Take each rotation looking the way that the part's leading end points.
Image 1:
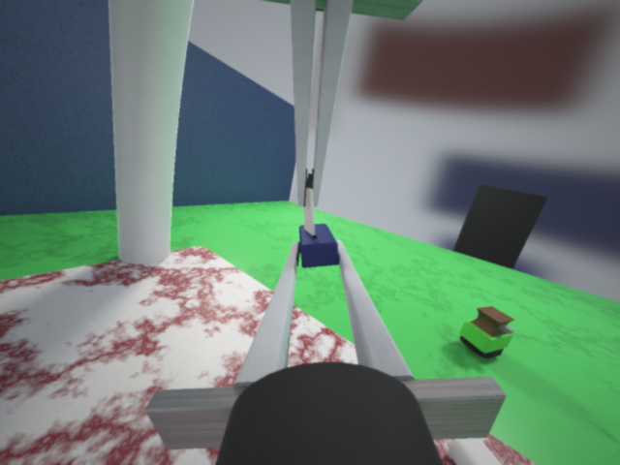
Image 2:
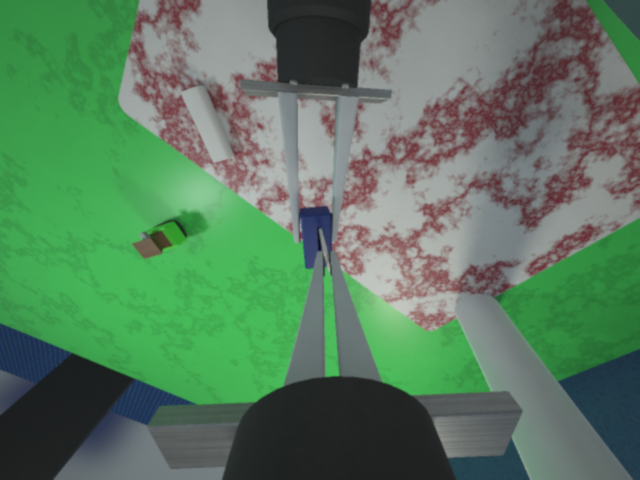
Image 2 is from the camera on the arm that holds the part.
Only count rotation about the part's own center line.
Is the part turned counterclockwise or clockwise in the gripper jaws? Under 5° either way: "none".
counterclockwise
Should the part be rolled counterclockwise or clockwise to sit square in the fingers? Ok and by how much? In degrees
clockwise, 10.5°
